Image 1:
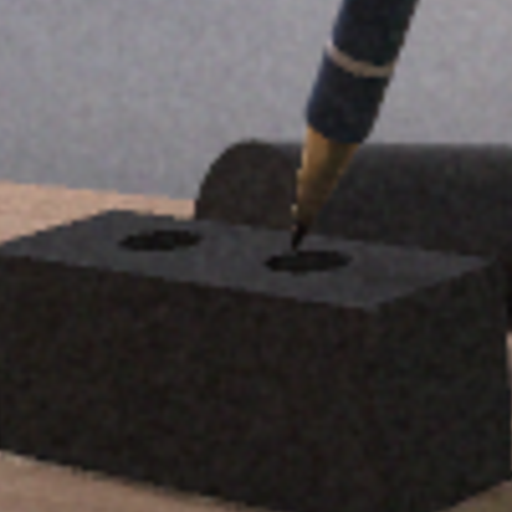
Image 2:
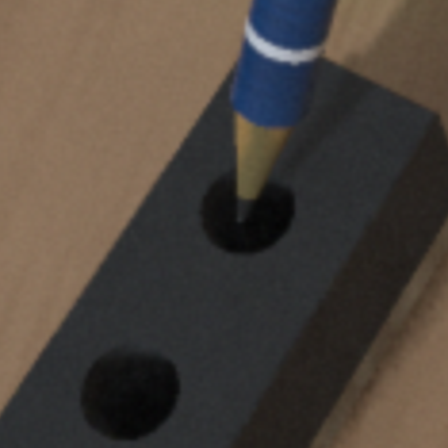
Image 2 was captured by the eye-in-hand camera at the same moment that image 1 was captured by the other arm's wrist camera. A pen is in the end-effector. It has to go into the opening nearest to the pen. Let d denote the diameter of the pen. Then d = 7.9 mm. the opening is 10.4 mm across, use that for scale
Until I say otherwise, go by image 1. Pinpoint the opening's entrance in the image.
(308, 261)

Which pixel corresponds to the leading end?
(293, 248)

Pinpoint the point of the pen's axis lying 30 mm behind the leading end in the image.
(367, 37)

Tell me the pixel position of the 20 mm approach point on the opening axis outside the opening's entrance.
(297, 87)

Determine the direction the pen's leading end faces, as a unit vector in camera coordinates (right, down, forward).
[-0.25, 0.85, 0.46]

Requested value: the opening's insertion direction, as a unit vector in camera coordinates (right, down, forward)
[0.06, 1.00, 0.04]

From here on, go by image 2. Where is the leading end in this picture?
(241, 219)

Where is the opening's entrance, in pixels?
(247, 209)

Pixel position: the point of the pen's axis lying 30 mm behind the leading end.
(291, 16)

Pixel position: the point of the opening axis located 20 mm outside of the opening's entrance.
(199, 143)

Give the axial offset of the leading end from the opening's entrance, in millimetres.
1 mm

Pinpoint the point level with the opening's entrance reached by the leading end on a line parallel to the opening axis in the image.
(244, 224)

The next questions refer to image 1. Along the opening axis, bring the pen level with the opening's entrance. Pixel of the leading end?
(294, 261)

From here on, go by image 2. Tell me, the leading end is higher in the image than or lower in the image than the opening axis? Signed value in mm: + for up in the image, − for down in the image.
-2

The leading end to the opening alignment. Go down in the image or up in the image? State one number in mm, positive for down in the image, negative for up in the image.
-2

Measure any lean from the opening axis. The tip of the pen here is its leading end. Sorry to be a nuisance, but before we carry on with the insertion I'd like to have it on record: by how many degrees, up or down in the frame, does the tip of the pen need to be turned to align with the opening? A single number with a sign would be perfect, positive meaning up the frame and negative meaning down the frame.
+24°

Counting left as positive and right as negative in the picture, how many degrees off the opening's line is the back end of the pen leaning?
-19°

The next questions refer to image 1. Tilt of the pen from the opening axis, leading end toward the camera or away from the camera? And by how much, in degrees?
away, 26 degrees

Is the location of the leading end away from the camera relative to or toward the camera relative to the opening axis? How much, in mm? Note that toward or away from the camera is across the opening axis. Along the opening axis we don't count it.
away, 1 mm
